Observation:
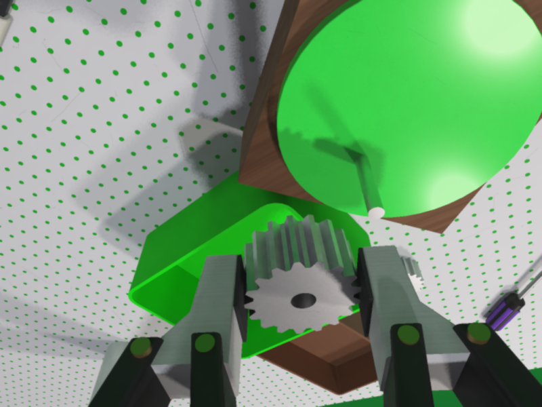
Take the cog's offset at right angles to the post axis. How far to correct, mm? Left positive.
-30.5 mm

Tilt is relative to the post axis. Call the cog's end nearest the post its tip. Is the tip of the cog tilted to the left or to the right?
The tip is tilted to the left.

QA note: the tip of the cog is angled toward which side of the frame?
Left

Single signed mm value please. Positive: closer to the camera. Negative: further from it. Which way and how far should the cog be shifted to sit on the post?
-26.2

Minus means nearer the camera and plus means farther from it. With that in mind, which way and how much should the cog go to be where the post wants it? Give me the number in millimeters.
+26.2 mm
